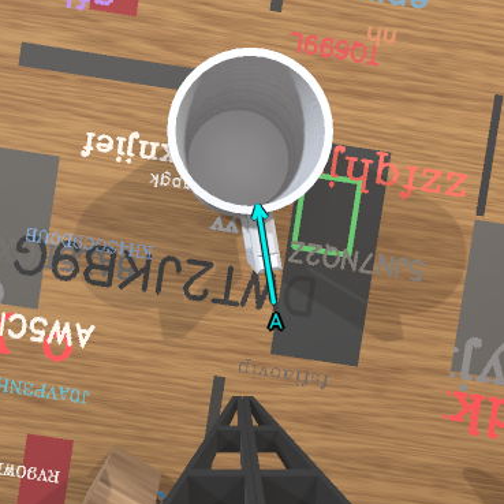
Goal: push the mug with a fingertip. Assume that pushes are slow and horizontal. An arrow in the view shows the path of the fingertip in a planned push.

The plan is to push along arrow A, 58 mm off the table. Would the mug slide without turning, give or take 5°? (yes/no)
yes
